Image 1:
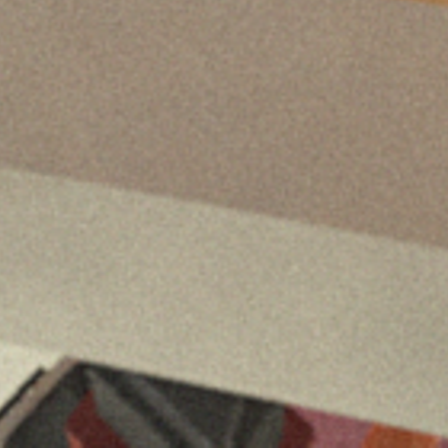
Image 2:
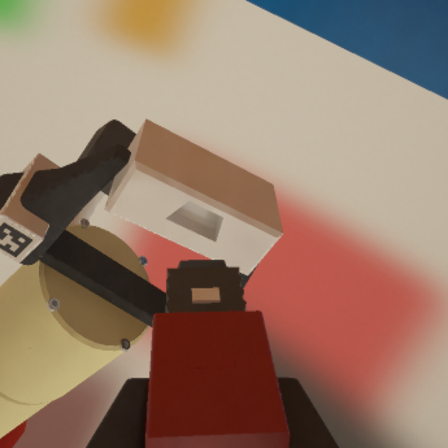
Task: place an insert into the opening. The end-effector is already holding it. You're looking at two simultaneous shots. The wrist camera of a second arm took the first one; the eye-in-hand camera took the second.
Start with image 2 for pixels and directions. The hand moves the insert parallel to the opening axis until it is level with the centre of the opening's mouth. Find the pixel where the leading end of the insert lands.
(203, 223)
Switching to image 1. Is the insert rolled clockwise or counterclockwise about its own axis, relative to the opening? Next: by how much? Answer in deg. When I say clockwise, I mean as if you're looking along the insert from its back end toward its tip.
counterclockwise, 29.0 deg
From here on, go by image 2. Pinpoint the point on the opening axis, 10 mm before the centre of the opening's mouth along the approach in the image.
(197, 239)
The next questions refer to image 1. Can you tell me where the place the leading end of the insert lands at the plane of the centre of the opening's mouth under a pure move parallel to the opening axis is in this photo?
(178, 244)
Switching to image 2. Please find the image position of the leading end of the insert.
(201, 273)
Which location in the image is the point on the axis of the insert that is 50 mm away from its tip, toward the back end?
(213, 428)
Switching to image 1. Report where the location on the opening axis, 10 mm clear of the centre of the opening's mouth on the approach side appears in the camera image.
(198, 291)
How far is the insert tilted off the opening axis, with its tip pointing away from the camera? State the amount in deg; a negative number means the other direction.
-6.7
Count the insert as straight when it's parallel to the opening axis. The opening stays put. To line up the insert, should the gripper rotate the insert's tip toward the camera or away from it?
Rotate the tip 6.7° away from the camera.
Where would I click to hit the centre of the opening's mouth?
(197, 243)
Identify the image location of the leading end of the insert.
(182, 353)
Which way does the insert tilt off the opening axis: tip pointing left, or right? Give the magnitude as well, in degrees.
left, 1.2 deg
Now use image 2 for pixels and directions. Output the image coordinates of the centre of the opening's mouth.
(198, 220)
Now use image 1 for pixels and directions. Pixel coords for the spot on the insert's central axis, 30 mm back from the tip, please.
(190, 432)
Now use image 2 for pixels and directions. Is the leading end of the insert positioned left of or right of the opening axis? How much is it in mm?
right, 1.6 mm
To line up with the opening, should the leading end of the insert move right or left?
left
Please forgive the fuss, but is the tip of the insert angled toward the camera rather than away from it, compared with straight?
No
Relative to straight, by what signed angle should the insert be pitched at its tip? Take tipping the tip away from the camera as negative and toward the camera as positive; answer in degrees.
+5.8°
